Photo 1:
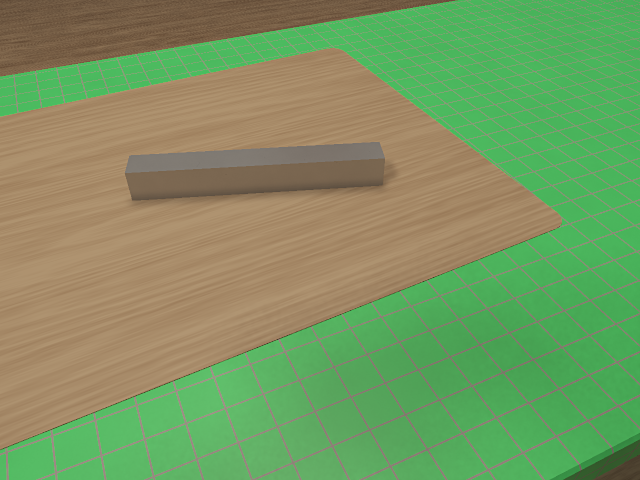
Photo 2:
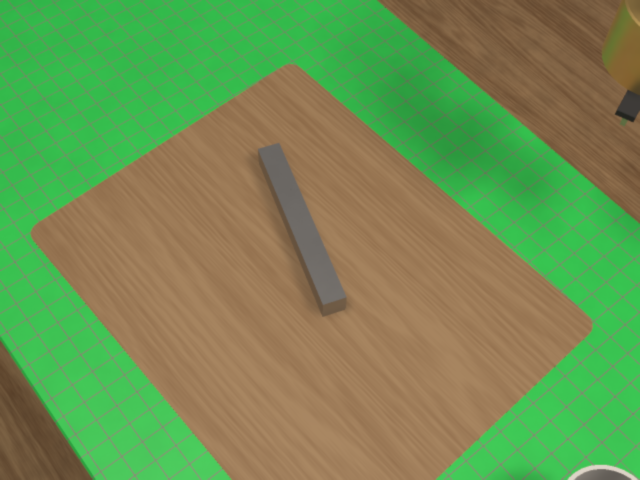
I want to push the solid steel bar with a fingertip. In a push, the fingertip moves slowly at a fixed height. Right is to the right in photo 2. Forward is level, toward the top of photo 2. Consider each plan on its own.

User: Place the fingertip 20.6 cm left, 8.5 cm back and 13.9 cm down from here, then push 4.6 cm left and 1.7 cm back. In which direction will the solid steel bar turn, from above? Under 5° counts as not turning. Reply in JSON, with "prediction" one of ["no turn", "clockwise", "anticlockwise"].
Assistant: {"prediction": "clockwise"}

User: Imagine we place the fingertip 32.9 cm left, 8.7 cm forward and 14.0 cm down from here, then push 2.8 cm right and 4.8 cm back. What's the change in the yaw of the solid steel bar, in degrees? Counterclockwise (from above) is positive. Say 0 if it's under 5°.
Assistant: 0

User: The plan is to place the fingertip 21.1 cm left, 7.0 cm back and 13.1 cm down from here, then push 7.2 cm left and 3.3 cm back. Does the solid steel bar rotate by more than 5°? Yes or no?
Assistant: Yes

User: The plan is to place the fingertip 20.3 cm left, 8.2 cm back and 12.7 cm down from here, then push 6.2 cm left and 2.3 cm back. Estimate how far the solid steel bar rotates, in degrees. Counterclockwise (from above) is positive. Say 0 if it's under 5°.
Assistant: -21

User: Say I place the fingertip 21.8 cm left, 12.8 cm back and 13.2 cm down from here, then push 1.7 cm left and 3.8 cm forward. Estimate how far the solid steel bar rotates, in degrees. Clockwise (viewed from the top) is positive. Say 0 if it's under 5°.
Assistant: 0

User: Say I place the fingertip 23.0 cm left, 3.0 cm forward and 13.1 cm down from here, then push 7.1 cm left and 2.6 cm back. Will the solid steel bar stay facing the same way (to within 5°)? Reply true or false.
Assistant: false

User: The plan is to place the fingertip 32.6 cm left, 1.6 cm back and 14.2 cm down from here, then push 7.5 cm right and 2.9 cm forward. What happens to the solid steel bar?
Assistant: It slides, and turns clockwise by about 25° (seen from above).

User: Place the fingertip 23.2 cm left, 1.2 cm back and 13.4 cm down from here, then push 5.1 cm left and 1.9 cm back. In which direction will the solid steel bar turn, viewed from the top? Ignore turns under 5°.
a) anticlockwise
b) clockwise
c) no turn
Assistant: b

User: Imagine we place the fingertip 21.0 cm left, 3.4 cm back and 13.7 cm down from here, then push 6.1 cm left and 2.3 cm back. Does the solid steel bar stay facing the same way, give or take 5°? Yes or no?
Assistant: No
